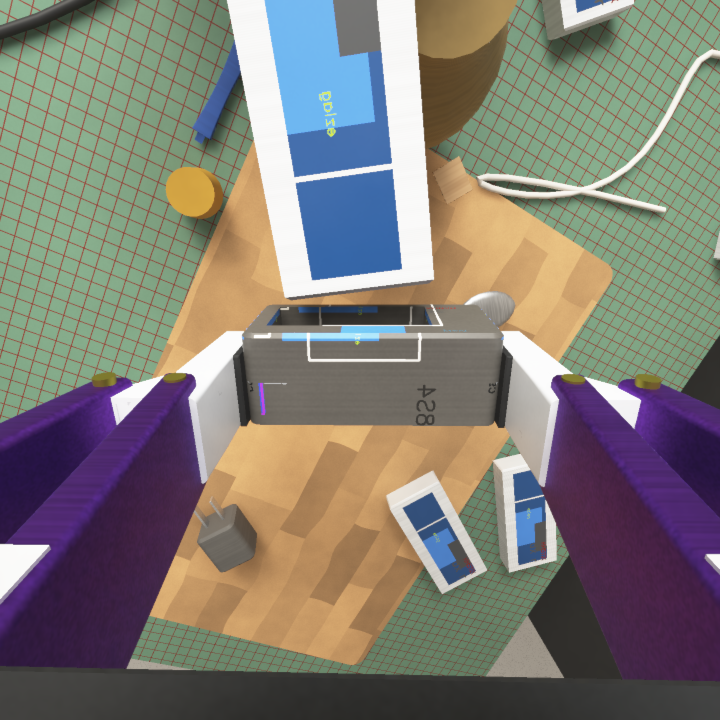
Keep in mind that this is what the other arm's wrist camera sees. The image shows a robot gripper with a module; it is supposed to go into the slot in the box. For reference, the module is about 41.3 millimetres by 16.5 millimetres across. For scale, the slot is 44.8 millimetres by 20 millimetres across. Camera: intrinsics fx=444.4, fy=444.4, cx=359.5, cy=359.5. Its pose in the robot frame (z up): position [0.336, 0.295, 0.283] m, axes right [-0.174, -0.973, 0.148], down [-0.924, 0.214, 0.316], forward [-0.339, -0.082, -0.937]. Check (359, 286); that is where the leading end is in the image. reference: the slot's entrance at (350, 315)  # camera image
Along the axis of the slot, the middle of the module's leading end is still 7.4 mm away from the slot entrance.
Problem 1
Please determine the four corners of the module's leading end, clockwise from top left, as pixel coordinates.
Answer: (298, 289), (423, 274), (429, 283), (290, 300)
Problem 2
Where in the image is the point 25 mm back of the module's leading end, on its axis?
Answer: (348, 196)
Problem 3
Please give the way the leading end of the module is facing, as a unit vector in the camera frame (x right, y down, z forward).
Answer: [0.13, 0.92, 0.36]
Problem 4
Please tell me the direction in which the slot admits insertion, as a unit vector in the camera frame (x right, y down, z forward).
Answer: [0.01, 0.93, 0.36]
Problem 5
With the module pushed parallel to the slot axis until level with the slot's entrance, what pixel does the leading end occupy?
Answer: (360, 311)
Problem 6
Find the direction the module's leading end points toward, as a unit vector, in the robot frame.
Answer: [-1.00, 0.04, -0.02]
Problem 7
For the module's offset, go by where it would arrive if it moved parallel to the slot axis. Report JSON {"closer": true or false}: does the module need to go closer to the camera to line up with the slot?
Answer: {"closer": true}
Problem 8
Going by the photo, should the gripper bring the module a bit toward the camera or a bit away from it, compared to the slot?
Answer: A bit toward the camera, 4.4 mm.
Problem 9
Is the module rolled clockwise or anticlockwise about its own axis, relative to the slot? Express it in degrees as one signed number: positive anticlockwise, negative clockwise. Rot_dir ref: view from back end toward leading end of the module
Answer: 0
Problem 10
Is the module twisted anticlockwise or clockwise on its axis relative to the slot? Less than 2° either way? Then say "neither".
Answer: neither
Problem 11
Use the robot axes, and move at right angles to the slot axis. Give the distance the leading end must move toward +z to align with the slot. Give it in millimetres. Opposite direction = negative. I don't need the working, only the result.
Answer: 4.0
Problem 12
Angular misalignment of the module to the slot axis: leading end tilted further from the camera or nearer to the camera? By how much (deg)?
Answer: 0°
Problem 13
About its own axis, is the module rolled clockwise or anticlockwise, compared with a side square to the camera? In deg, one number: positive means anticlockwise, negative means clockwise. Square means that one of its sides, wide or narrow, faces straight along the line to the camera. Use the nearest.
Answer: -3
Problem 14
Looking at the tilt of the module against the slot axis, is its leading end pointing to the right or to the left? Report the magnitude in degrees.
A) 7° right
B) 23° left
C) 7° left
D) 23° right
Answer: A
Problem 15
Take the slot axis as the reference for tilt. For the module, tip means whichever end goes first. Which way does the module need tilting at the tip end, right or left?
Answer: Left
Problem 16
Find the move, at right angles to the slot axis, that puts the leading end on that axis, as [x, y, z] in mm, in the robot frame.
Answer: [0.4, 3.3, 4.0]
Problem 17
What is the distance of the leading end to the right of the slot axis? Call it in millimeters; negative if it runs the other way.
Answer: 2.8
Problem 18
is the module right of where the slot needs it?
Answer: yes
